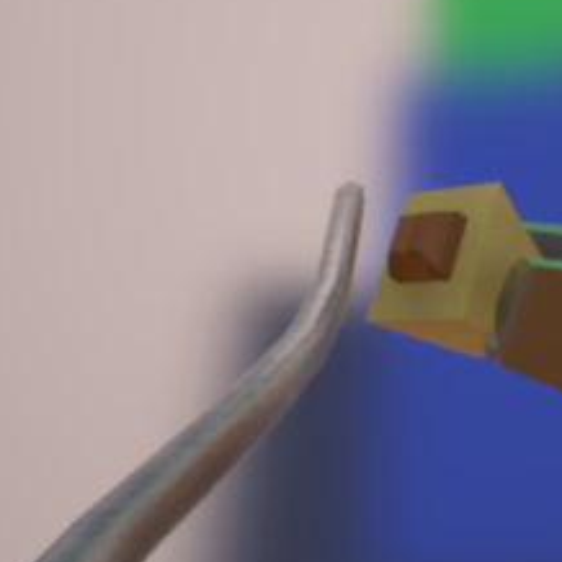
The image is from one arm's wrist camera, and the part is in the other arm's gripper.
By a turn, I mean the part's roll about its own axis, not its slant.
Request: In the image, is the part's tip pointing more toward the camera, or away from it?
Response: Toward

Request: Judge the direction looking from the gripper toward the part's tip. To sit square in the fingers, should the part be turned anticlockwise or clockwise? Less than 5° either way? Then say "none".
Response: Anticlockwise
